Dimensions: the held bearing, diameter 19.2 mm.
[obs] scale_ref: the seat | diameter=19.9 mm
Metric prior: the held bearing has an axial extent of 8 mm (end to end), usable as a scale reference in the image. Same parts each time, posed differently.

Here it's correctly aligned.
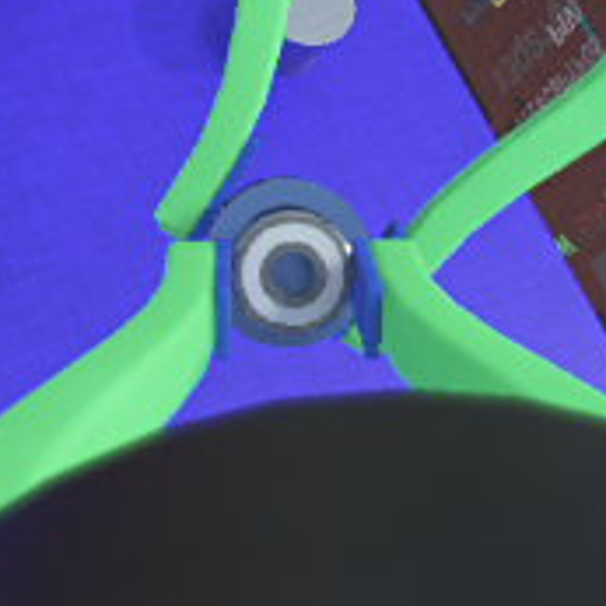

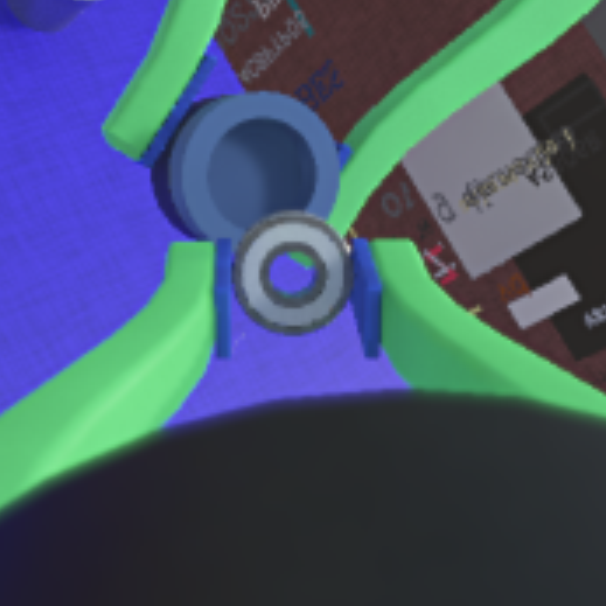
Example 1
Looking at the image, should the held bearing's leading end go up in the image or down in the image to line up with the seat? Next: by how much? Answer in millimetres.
14.3 mm up

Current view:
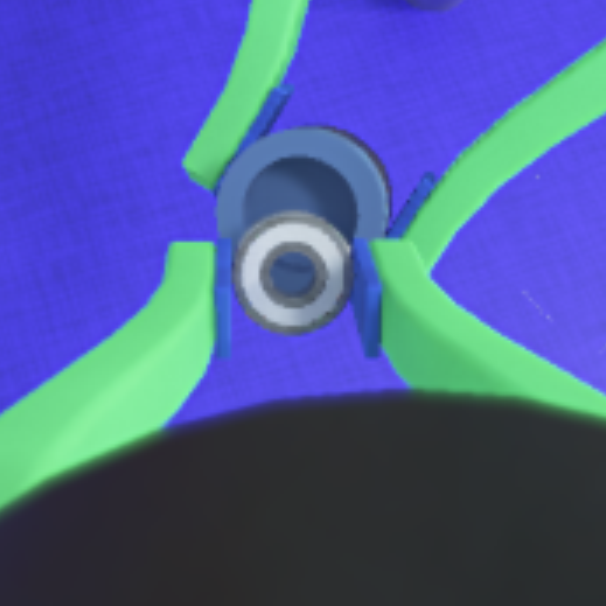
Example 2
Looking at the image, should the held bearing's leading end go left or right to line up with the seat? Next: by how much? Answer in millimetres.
0.1 mm right

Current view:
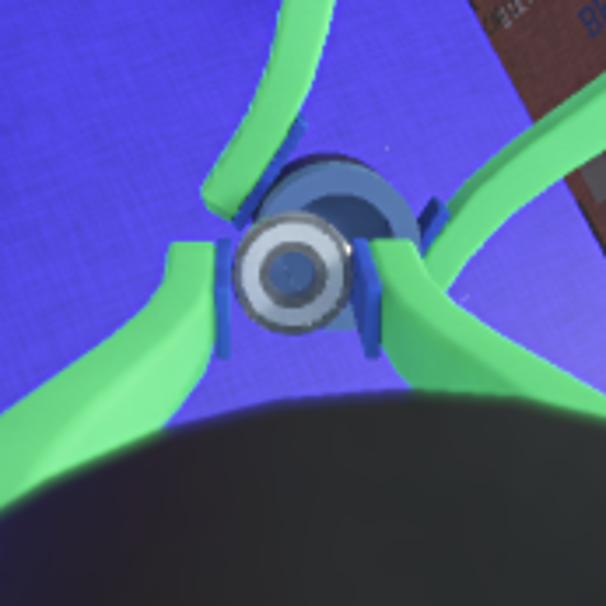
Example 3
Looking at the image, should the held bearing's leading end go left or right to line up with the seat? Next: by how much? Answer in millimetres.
9.2 mm right

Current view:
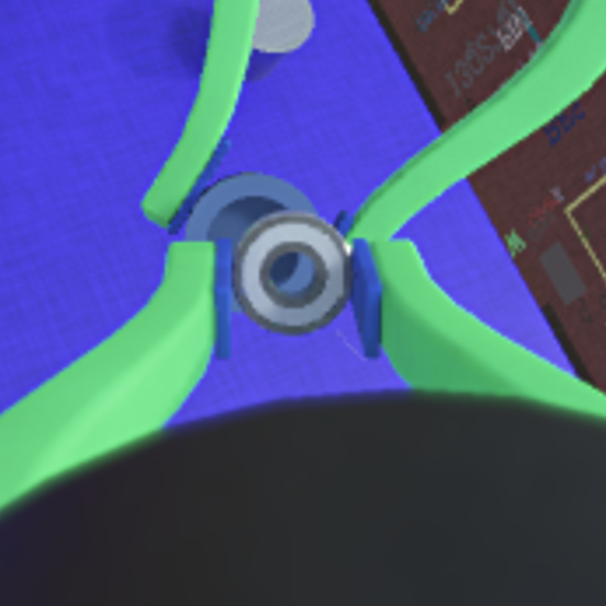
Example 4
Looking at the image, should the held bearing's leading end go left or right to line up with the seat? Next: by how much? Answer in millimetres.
3.6 mm left

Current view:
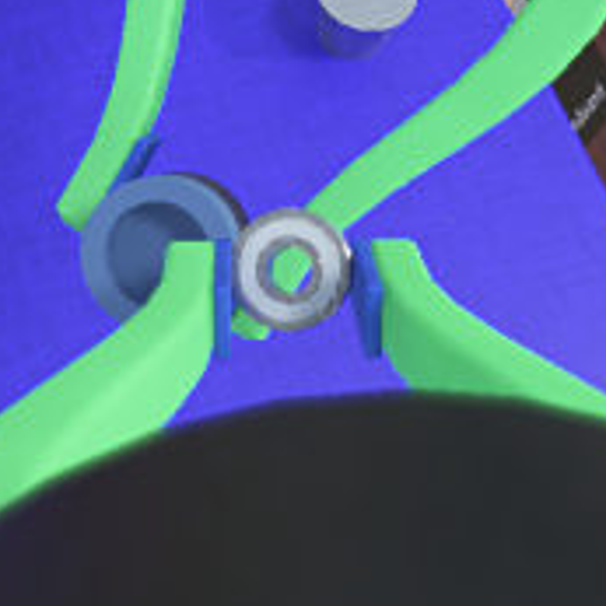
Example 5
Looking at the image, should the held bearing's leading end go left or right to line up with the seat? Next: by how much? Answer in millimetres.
27.8 mm left

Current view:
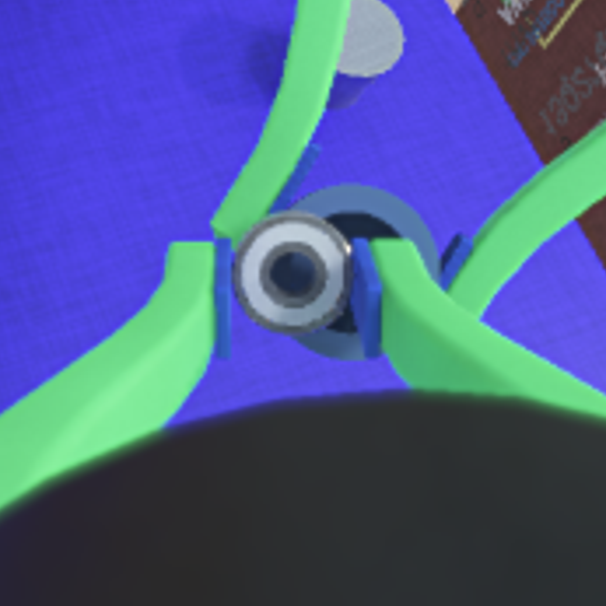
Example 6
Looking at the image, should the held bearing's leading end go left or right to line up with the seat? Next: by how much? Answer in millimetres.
9.8 mm right

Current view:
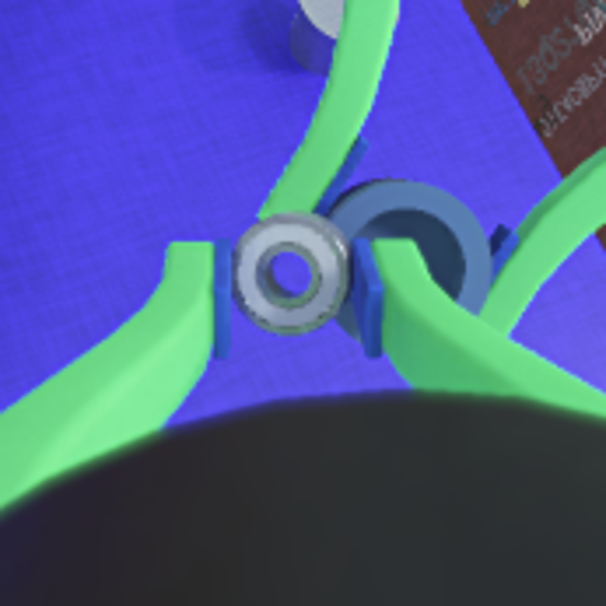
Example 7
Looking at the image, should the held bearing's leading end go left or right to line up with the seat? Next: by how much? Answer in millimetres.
17.9 mm right
